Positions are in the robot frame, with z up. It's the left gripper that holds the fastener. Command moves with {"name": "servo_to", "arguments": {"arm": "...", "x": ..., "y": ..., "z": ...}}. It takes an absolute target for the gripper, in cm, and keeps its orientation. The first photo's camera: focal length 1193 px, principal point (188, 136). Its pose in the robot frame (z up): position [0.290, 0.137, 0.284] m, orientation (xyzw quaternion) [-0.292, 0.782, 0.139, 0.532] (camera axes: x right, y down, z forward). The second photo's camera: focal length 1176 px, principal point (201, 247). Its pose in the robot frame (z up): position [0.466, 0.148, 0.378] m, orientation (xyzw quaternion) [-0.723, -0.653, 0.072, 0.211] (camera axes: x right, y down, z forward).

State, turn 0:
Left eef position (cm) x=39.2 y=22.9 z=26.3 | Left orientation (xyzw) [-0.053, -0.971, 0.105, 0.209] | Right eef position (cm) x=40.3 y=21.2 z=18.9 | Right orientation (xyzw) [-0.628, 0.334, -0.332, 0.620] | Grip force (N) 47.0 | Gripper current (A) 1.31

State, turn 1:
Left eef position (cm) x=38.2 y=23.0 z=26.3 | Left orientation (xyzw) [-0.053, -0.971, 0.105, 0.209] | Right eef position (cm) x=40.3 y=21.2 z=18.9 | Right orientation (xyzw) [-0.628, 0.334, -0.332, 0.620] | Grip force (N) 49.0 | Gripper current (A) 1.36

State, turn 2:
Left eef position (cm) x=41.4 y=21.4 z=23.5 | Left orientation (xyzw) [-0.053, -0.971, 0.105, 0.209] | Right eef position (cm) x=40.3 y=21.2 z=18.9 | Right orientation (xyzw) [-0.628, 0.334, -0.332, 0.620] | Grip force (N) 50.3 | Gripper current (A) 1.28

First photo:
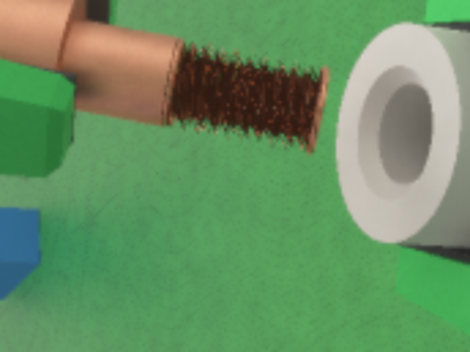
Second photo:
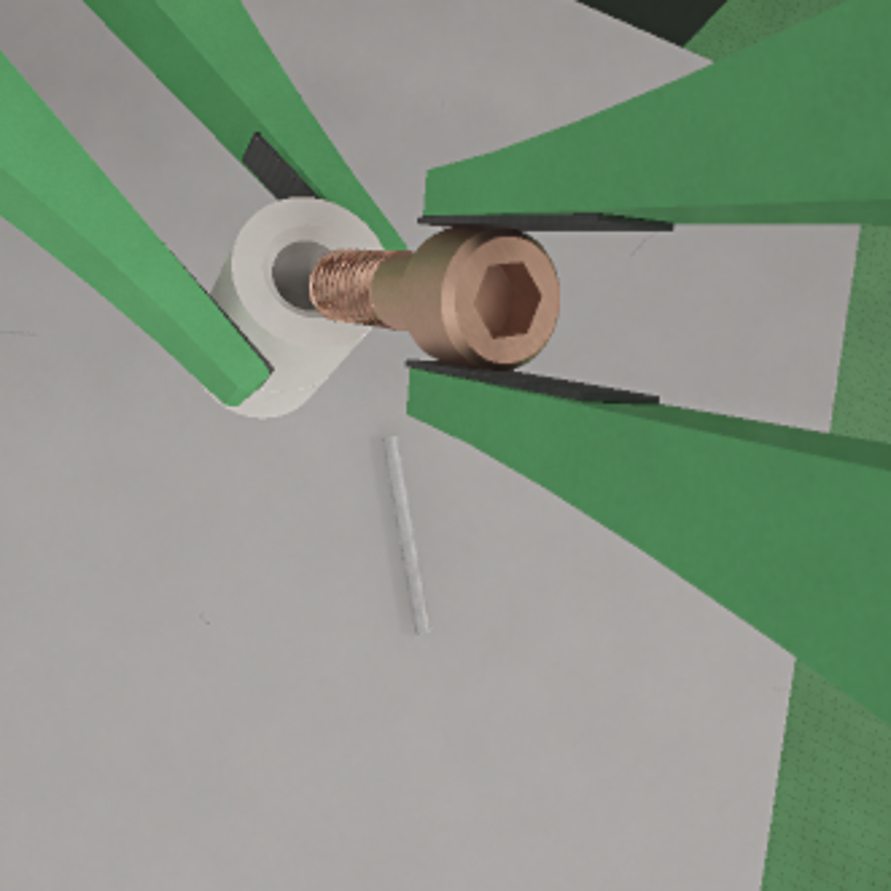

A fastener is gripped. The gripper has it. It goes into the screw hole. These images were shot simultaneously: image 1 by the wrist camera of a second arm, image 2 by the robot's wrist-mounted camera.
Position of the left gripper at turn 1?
x=38.2 y=23.0 z=26.3
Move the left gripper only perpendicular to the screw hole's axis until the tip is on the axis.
{"name": "servo_to", "arguments": {"arm": "left", "x": 40.8, "y": 21.2, "z": 23.5}}
